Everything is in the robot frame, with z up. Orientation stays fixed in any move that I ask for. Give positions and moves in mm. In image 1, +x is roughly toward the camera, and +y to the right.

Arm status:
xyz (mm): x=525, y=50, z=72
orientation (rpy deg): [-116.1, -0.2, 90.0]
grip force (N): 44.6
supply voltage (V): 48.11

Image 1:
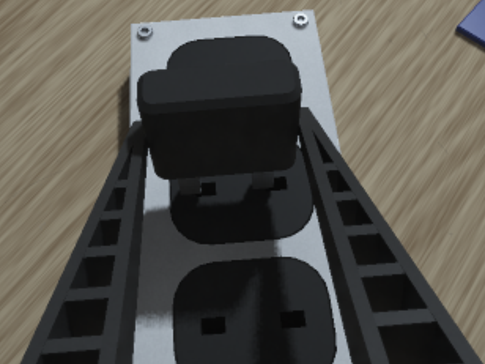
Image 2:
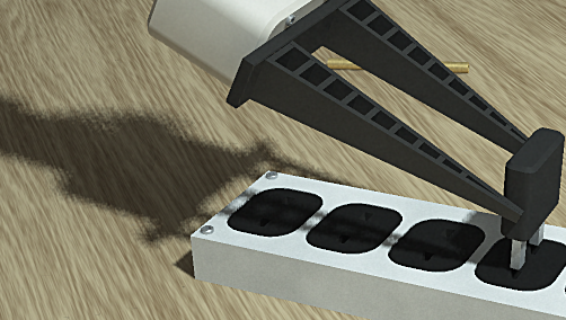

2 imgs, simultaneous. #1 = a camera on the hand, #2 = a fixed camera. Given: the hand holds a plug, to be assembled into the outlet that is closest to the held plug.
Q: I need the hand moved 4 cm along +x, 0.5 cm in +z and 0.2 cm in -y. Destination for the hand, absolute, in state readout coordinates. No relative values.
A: x=565, y=48, z=77
